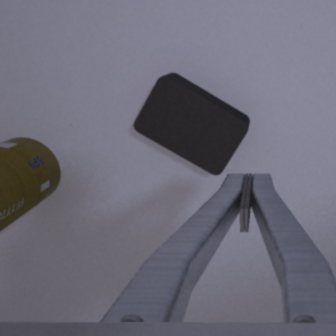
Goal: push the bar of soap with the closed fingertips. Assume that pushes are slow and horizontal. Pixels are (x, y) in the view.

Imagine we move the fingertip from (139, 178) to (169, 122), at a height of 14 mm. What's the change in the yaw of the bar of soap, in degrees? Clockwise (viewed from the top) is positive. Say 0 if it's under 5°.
19
